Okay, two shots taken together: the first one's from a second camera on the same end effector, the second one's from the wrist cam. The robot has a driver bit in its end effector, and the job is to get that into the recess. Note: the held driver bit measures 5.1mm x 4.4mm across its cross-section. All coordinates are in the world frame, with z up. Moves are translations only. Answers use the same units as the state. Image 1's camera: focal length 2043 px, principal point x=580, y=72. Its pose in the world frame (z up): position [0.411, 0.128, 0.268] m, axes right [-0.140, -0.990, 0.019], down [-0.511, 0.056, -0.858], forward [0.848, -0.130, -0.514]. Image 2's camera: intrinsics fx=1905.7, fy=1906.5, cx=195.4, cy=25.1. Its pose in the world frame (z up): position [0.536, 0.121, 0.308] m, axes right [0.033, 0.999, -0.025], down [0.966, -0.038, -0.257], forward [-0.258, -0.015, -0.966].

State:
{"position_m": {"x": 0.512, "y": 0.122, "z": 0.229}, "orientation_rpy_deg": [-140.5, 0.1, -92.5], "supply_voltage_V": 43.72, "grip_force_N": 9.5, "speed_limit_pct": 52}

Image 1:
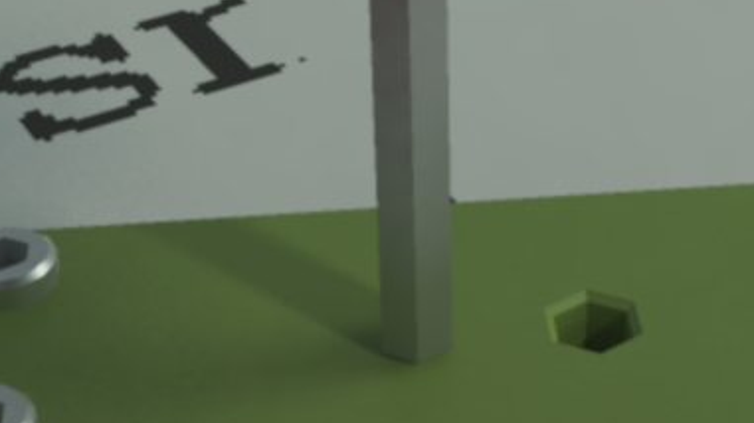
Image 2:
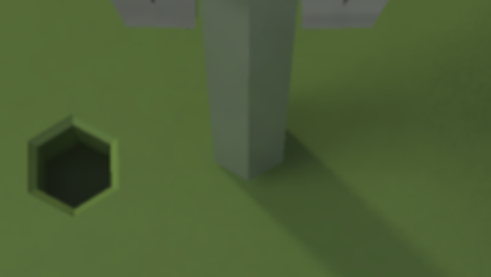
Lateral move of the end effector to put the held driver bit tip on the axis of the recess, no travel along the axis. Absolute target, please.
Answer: {"x": 0.513, "y": 0.111, "z": 0.229}
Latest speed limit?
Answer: 52%
